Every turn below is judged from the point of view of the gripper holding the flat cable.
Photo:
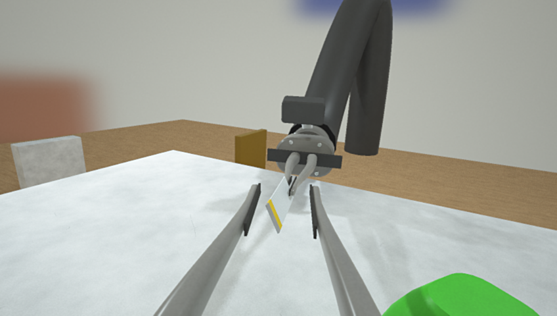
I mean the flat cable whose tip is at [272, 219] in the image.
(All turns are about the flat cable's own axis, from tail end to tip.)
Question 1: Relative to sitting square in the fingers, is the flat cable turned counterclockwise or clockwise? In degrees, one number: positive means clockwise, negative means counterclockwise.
27
